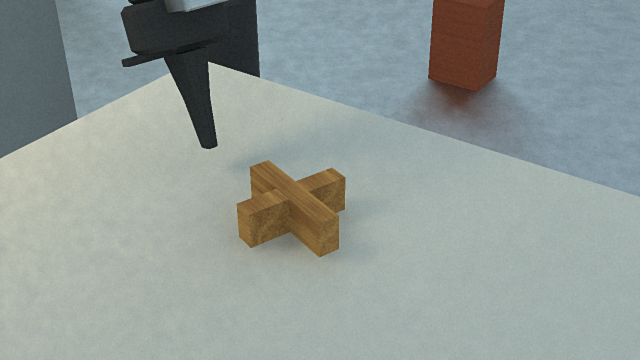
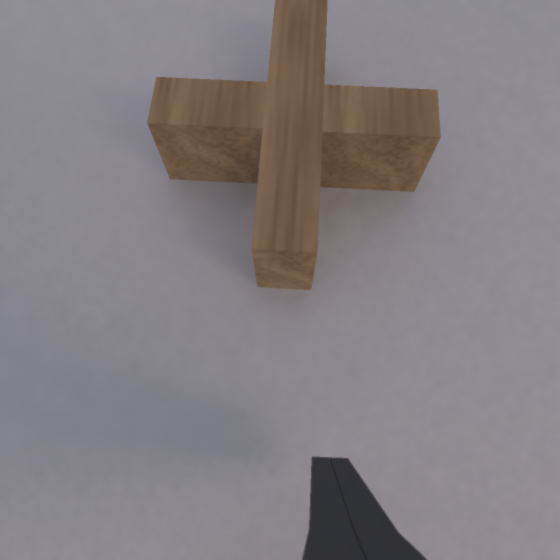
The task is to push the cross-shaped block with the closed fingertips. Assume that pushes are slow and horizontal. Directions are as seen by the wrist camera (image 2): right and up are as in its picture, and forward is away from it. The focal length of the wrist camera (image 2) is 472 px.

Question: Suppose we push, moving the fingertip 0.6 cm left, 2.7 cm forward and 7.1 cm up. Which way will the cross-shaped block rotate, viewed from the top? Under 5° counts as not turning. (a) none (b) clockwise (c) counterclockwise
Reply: a

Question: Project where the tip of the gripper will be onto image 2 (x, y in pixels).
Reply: [298, 199]

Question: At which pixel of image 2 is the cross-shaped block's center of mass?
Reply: [293, 137]

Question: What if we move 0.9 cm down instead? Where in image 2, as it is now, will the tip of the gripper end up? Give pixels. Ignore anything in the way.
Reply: [328, 524]
